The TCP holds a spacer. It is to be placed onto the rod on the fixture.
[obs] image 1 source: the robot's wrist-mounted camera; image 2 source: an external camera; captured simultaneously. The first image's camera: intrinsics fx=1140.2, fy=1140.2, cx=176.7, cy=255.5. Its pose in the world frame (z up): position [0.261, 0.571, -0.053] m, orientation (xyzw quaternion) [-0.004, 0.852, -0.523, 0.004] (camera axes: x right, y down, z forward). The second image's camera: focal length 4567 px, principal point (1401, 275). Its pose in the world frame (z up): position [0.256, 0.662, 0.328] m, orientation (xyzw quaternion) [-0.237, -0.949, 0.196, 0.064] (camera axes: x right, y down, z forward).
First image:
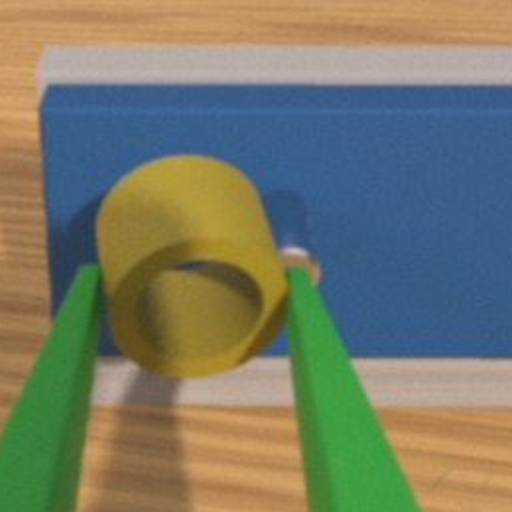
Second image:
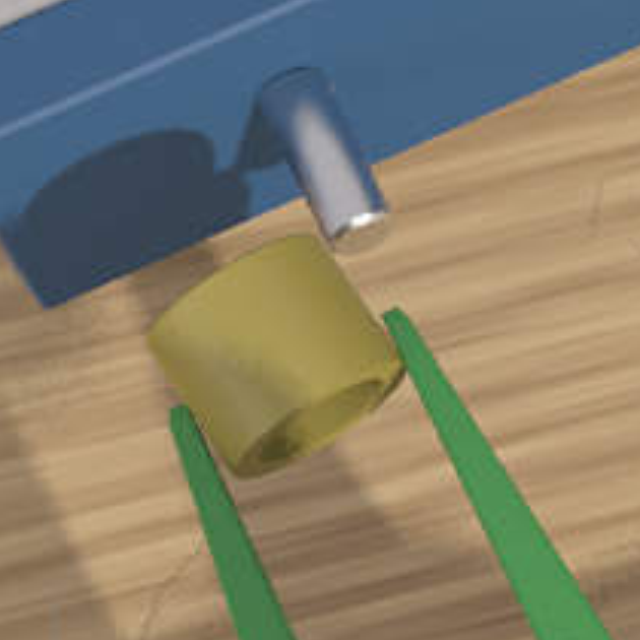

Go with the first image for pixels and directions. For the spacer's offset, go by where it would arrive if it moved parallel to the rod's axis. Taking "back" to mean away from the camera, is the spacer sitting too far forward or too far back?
too far forward

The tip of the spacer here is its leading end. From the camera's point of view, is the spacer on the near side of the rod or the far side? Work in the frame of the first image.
The near side.

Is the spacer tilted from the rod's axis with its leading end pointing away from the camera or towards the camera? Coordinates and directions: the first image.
Towards

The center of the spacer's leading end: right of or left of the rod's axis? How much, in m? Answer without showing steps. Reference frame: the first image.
Left, 0.0138 m

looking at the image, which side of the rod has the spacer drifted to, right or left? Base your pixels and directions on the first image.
left

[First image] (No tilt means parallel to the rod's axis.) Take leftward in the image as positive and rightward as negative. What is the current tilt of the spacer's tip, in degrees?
7°
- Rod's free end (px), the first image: (290, 275)
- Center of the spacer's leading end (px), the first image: (179, 224)
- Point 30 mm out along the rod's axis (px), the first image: (311, 404)
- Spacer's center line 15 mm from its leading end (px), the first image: (197, 301)
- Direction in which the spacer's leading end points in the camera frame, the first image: [-0.13, -0.61, 0.78]
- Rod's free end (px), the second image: (364, 237)
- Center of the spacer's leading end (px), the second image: (233, 291)
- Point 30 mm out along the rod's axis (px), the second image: (475, 468)
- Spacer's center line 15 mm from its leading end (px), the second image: (311, 406)
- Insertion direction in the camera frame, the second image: [-0.47, -0.81, 0.34]
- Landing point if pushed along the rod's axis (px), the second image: (218, 259)
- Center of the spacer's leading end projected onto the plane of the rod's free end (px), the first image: (180, 211)
